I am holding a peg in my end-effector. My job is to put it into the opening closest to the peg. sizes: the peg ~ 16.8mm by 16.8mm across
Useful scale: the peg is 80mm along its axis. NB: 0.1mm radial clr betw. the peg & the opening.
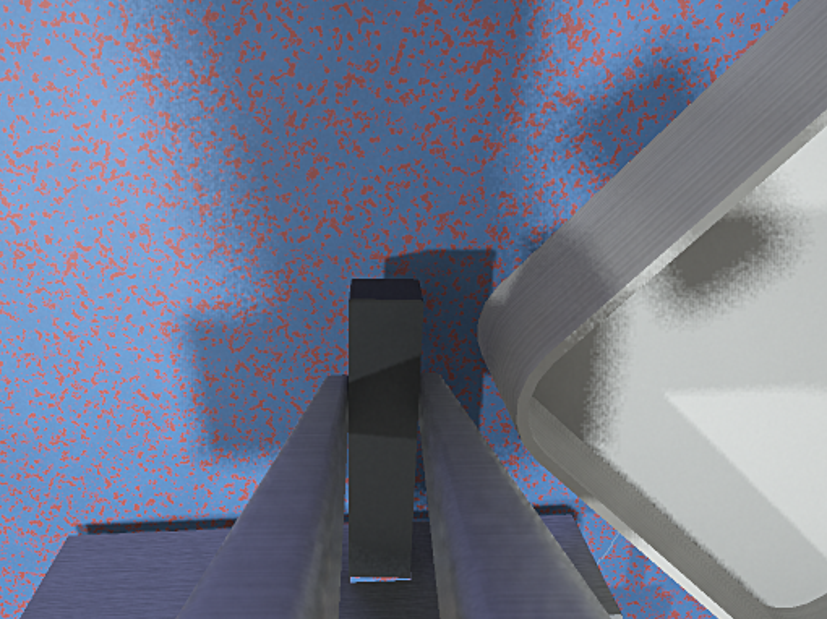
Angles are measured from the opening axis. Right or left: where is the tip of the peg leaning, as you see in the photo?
left
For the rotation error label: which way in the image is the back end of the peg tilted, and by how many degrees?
Right, 3°
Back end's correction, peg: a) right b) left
b
